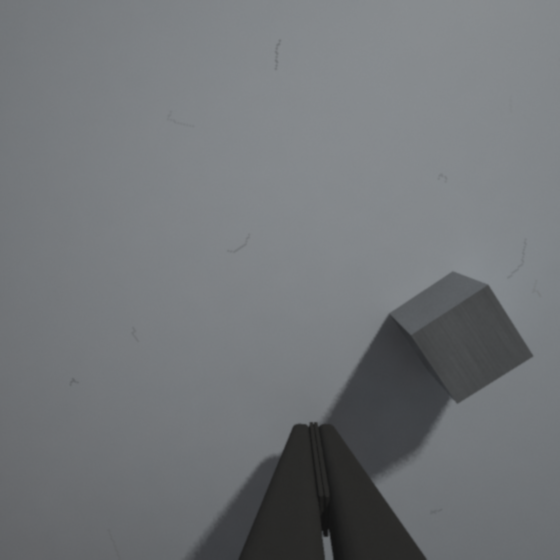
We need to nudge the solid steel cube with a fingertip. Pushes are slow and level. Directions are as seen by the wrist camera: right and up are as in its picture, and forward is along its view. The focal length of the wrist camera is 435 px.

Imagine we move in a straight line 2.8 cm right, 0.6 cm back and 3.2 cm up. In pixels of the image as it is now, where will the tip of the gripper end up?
(415, 331)

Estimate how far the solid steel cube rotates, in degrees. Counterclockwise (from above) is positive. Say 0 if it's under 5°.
-22

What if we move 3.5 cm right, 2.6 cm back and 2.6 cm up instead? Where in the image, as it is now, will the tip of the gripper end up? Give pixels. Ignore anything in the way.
(470, 365)

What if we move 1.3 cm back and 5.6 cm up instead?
(316, 244)

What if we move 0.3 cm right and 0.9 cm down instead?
(324, 468)
